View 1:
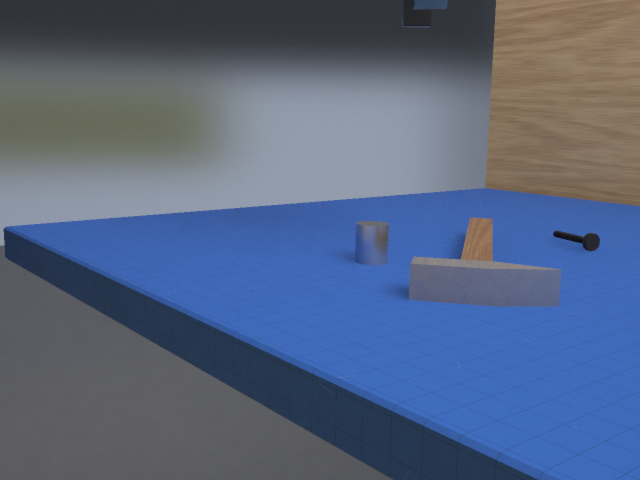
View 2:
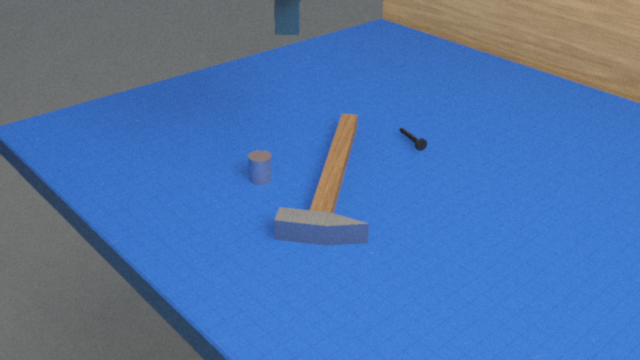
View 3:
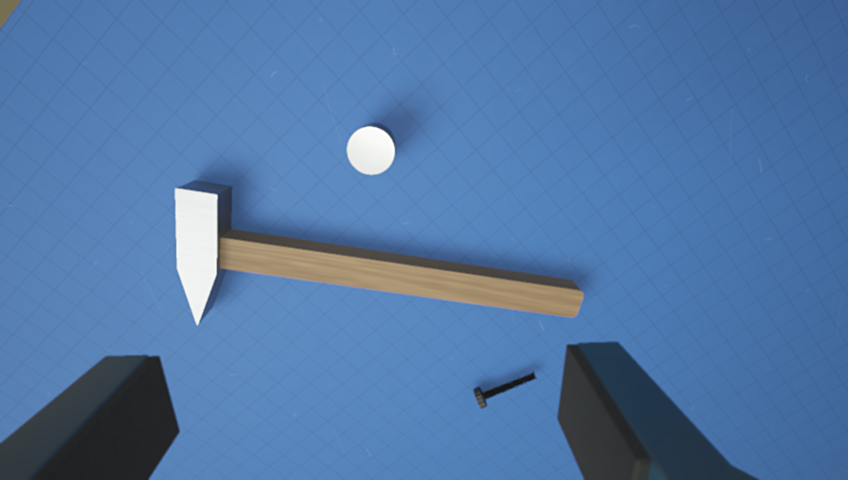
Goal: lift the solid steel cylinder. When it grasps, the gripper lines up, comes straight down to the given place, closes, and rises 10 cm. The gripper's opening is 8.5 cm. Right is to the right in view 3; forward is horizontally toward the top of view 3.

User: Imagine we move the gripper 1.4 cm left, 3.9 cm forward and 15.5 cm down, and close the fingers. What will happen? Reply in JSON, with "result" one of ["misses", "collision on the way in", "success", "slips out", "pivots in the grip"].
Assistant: {"result": "success"}

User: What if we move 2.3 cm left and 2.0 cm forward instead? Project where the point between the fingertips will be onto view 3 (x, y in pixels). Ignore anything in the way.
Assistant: (246, 308)

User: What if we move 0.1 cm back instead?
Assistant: (369, 391)

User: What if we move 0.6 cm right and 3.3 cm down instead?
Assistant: (400, 311)

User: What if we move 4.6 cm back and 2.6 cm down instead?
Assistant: (382, 452)

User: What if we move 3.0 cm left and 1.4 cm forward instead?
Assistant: (219, 337)

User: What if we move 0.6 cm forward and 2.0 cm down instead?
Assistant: (374, 316)

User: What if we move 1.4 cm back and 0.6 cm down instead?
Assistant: (373, 416)

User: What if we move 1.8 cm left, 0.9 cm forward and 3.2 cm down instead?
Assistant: (314, 286)
